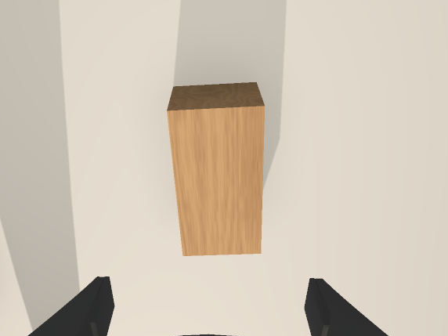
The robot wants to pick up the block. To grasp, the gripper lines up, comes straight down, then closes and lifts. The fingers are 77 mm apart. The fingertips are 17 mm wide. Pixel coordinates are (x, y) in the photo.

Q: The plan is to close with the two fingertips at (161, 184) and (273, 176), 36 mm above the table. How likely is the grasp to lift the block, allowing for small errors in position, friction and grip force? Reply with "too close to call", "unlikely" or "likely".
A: likely
